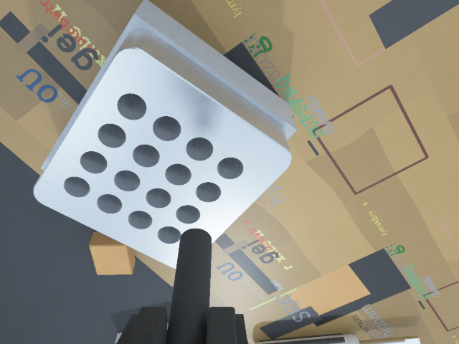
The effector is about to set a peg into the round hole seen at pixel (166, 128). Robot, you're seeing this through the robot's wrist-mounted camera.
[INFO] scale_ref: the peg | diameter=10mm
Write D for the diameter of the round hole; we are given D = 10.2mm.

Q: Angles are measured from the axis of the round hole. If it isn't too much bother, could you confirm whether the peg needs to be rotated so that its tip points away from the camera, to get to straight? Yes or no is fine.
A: No
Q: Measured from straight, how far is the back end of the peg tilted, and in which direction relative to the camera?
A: 2.0°, toward the camera
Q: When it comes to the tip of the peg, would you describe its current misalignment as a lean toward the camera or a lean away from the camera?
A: Away
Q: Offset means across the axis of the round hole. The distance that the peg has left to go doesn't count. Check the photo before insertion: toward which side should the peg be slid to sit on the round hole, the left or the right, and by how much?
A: The left, 14.4 mm
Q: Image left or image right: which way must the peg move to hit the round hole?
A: Image left
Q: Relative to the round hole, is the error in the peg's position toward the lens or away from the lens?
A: Away from the lens
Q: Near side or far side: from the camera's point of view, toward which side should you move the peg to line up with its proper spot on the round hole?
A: Near side
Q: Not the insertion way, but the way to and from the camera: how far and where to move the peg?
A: 16.8 mm closer to the camera
